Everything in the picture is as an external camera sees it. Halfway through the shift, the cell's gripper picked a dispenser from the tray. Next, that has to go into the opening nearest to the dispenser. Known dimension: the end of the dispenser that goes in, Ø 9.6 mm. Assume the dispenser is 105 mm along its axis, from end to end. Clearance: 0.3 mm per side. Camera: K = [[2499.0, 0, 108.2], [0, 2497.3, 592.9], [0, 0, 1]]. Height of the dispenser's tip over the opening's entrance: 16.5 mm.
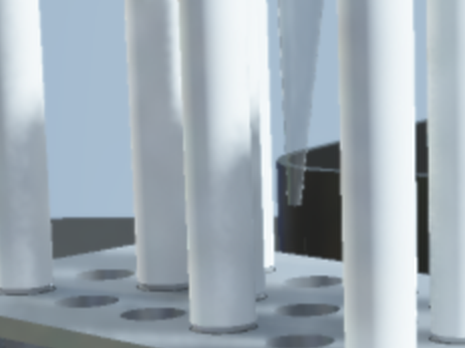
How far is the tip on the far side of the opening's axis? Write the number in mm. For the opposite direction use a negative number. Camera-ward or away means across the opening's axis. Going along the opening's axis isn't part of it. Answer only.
-2.3

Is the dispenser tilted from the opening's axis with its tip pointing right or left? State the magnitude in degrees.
left, 3°

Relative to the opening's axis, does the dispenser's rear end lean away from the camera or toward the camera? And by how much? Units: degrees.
toward, 2°

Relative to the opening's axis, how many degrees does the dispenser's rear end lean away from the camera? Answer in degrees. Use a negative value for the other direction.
-2

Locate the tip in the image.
(294, 204)

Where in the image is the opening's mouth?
(306, 309)

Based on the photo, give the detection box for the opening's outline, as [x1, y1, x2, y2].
[273, 303, 340, 316]

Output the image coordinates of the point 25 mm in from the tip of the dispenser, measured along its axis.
(299, 34)

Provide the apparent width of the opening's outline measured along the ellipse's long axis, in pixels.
67 px

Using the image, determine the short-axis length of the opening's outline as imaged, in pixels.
13 px

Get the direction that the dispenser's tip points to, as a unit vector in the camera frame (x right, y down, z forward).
[-0.01, 0.94, 0.34]

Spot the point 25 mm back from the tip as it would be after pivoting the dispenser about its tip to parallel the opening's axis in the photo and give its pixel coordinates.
(289, 34)

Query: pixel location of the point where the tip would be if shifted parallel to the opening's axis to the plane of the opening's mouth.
(297, 313)
